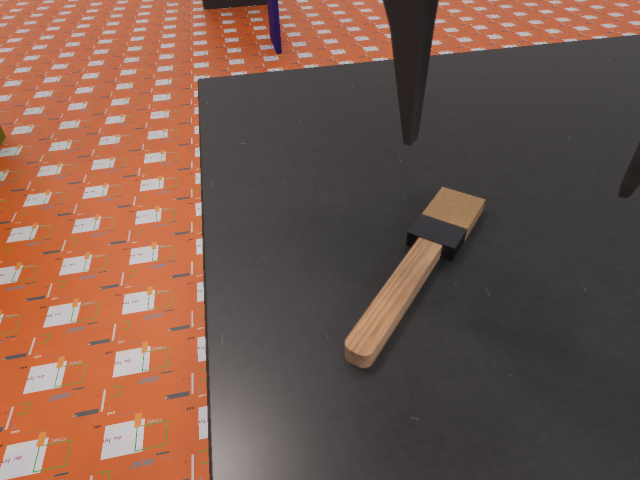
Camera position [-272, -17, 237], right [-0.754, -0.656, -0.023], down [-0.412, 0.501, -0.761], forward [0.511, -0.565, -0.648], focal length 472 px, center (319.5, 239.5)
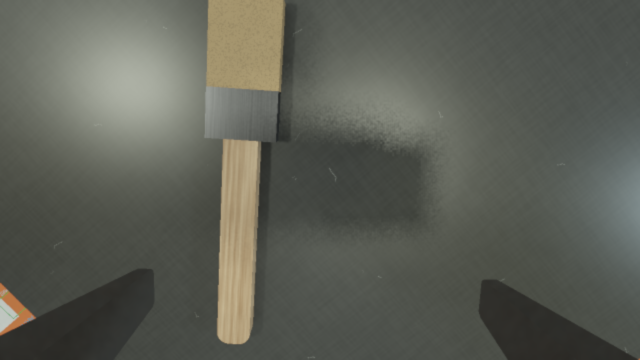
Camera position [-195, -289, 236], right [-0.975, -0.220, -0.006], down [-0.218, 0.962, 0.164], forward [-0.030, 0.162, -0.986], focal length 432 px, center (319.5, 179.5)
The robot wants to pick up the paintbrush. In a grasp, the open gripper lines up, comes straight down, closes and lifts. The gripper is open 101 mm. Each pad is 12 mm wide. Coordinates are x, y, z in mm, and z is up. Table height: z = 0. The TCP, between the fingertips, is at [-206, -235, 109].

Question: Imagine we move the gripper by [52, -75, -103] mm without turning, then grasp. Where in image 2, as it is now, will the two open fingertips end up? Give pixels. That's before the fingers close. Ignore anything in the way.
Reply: [154, 47] and [350, 53]

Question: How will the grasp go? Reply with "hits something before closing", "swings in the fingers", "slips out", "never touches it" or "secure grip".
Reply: secure grip

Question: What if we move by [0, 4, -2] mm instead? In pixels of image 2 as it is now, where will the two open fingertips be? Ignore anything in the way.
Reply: [154, 295] and [474, 305]

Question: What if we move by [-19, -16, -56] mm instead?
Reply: [253, 210] and [487, 217]

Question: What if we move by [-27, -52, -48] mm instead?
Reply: [287, 132] and [538, 140]

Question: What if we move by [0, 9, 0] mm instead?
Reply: [149, 312] and [471, 322]

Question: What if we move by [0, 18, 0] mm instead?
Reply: [145, 337] and [464, 347]

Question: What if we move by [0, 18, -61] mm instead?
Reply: [199, 267] and [421, 274]
